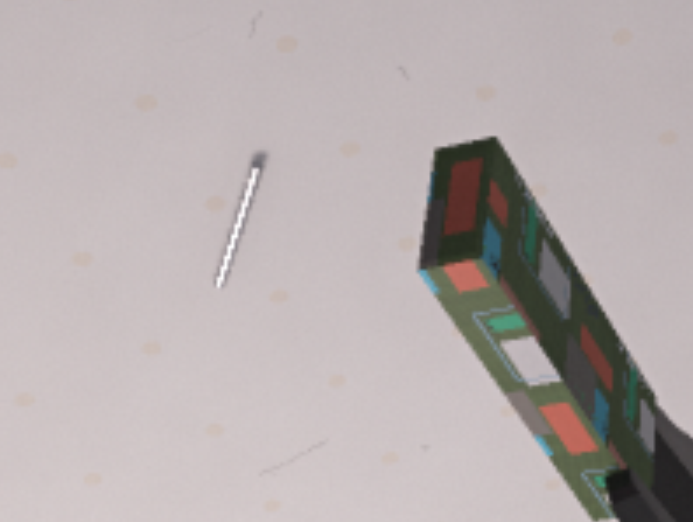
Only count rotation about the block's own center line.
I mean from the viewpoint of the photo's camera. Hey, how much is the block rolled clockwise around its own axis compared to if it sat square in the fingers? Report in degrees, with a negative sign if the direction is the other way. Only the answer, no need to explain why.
17

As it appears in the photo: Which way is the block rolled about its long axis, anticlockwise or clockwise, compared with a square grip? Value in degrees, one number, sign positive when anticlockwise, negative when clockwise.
-17

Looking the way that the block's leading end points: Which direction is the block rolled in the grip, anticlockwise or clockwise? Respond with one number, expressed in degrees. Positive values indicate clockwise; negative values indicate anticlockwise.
-17

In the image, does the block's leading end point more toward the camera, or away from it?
Toward
